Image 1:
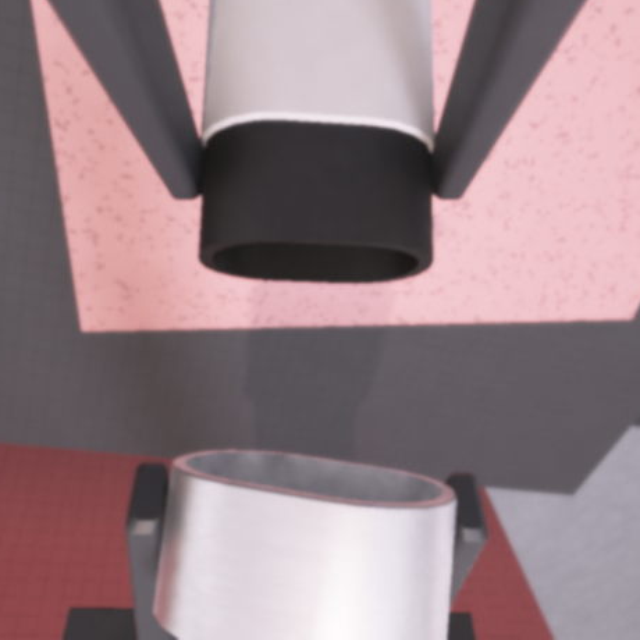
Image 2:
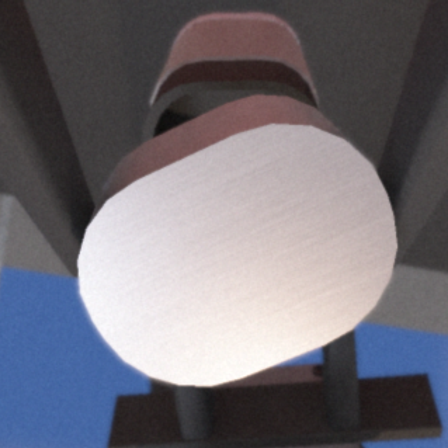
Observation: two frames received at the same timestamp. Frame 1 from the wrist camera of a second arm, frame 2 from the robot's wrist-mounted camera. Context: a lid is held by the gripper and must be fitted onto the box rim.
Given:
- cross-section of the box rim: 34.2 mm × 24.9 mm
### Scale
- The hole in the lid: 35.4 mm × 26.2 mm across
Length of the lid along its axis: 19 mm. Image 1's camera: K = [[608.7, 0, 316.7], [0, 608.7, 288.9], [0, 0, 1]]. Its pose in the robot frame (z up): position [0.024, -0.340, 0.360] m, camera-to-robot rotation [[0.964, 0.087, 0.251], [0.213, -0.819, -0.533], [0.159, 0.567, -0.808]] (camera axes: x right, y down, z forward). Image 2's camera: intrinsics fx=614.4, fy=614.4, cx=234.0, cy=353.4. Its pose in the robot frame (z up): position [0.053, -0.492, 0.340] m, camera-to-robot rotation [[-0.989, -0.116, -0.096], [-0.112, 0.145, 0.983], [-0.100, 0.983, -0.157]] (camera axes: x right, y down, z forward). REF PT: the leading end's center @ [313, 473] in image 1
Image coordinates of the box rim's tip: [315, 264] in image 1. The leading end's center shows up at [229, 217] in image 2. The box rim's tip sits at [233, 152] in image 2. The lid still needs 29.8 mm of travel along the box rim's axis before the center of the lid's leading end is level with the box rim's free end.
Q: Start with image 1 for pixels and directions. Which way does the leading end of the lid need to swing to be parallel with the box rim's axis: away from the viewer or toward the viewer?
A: Away
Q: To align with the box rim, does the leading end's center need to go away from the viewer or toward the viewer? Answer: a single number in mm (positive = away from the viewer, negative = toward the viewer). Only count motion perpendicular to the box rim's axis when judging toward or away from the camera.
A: -0.5
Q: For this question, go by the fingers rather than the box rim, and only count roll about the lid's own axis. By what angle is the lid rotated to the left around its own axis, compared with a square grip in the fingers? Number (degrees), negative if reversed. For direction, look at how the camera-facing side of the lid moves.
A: +23
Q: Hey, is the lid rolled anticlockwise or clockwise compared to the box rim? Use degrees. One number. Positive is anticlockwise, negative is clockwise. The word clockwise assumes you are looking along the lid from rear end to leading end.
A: +22
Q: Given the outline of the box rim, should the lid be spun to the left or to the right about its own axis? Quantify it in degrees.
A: 22 deg right
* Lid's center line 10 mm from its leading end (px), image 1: [305, 548]
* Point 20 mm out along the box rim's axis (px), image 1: [313, 401]
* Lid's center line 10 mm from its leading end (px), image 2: [233, 243]
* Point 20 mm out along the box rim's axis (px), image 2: [231, 194]
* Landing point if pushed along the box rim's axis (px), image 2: [232, 149]
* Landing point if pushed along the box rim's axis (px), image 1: [316, 265]
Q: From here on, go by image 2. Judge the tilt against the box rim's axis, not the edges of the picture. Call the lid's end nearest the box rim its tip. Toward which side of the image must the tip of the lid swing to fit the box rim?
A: Right
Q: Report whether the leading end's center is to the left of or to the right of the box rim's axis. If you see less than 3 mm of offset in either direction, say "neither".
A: neither
